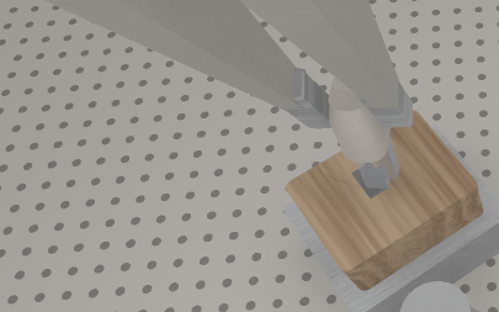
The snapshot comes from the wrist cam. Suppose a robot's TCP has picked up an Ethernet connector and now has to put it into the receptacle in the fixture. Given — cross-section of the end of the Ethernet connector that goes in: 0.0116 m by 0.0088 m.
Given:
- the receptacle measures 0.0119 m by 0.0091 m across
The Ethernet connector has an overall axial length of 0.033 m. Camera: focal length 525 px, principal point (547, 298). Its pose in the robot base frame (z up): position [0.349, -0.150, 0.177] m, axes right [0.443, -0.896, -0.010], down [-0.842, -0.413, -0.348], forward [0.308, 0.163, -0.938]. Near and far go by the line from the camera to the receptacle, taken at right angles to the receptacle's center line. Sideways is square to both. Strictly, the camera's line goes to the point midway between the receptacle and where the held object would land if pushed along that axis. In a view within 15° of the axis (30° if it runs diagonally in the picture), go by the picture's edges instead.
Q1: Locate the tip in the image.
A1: (380, 172)
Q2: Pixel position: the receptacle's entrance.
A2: (370, 180)
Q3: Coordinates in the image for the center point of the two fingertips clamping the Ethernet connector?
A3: (360, 114)
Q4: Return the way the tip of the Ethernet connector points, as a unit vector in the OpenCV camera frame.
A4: [-0.05, 0.40, 0.91]
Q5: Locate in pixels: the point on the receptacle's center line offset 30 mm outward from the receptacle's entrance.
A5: (332, 115)
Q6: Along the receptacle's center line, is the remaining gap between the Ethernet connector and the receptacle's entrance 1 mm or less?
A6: no
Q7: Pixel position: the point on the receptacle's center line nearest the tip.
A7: (365, 171)
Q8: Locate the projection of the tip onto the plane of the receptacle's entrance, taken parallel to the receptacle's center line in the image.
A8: (385, 181)
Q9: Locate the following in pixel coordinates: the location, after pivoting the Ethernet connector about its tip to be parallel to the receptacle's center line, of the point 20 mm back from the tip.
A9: (357, 130)
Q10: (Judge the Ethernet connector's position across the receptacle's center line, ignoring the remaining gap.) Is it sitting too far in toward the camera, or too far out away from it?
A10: Too far in toward the camera
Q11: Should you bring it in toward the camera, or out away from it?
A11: Out away from it
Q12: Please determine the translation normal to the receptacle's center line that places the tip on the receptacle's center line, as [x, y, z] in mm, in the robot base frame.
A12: [-1.6, 4.6, 0.0]
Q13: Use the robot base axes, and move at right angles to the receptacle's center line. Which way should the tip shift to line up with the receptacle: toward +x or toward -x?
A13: -x
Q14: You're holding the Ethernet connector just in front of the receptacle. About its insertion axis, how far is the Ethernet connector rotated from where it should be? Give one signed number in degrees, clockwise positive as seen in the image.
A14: +37°
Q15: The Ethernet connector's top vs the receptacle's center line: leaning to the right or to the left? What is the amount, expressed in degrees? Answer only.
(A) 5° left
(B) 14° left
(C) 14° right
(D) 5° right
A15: D
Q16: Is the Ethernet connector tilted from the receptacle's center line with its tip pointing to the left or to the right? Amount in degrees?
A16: 5° left
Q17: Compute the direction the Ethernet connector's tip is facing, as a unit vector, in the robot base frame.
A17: [-0.08, 0.03, -1.00]
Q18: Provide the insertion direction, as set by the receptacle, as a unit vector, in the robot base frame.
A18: [0.00, 0.00, -1.00]
